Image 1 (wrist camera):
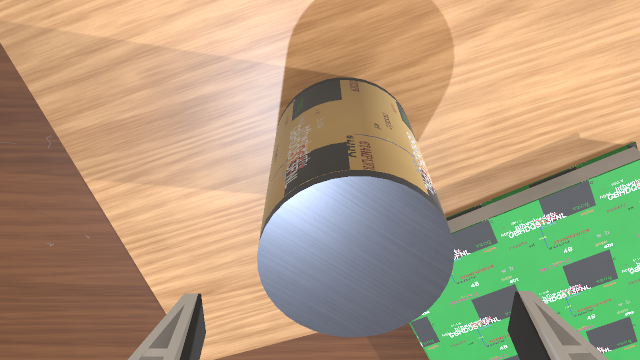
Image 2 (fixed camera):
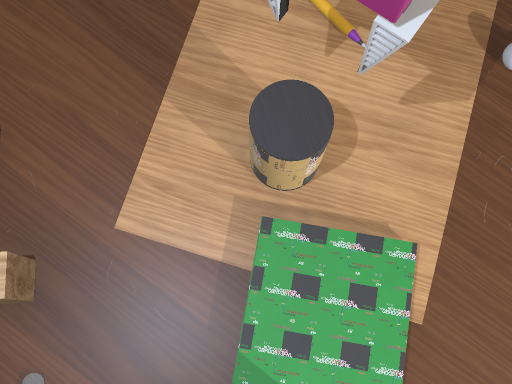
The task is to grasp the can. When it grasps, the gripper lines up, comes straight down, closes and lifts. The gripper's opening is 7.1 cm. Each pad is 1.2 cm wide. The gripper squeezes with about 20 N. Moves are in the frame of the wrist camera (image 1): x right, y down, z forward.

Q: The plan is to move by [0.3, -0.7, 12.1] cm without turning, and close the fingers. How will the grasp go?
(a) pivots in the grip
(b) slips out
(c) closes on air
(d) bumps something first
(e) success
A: d

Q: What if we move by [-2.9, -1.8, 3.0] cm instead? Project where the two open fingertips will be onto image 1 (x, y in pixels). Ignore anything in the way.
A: [123, 225] and [372, 223]

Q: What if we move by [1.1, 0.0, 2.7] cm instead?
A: [263, 290] and [518, 288]

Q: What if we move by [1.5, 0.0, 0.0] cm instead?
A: [270, 313] and [577, 311]
